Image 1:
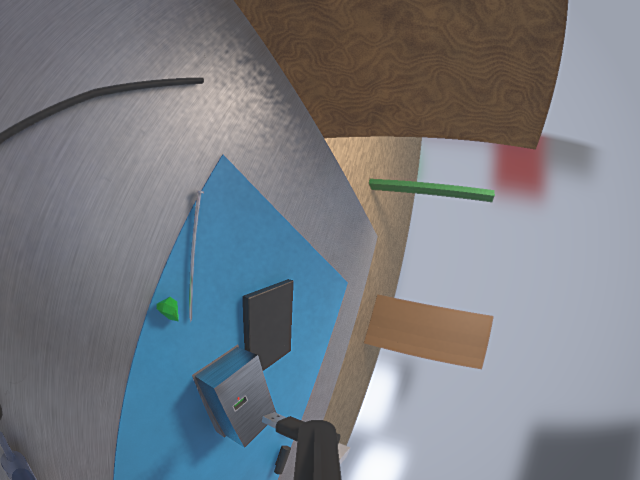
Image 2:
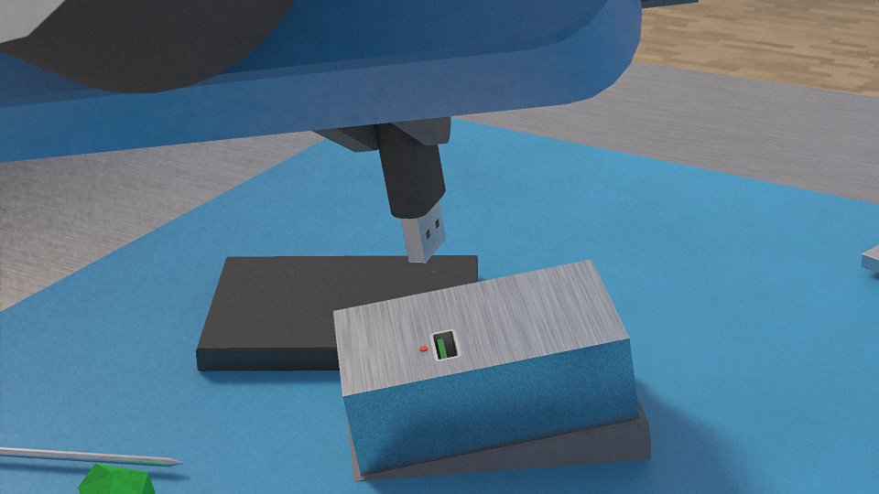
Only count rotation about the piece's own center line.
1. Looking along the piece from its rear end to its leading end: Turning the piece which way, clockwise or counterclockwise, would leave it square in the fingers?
counterclockwise
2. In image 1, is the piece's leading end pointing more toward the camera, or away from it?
away
